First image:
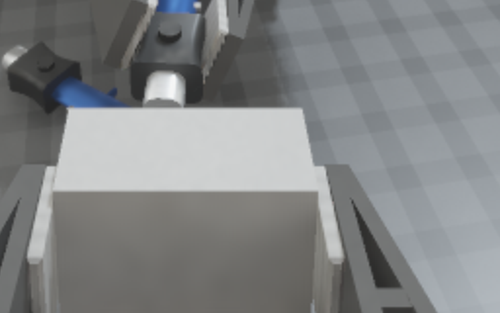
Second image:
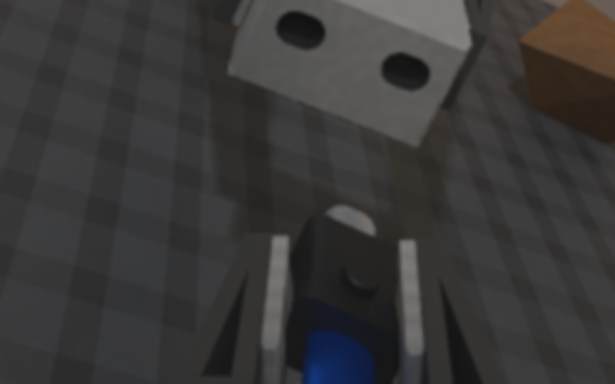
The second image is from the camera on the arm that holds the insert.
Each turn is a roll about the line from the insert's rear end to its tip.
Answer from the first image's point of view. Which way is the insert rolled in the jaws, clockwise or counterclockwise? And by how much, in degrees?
counterclockwise, 23.1°
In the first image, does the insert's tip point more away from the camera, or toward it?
toward
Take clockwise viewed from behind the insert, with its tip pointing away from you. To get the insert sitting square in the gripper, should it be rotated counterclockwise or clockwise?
counterclockwise
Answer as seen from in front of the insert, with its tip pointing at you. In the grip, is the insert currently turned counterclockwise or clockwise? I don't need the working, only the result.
counterclockwise
